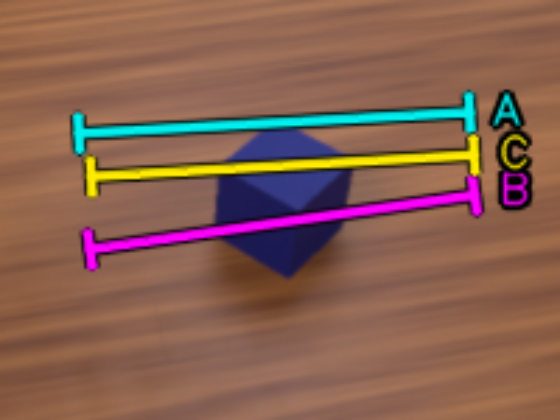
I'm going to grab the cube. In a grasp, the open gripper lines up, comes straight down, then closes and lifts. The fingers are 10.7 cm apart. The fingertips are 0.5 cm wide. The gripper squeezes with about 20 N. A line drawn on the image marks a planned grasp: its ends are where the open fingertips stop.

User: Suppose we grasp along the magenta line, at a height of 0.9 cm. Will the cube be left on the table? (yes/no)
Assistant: no
